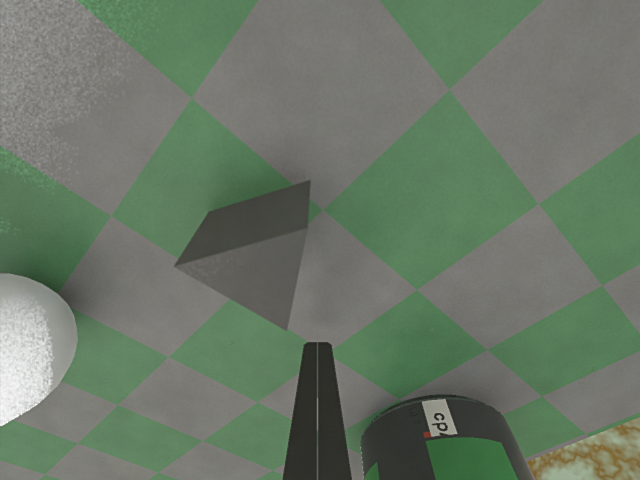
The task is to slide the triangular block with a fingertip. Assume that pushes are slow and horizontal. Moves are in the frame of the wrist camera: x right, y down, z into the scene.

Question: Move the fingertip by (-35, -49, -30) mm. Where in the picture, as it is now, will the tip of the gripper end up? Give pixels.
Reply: (195, 211)

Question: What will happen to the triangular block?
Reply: It slides, and turns clockwise by about 15° (seen from above).
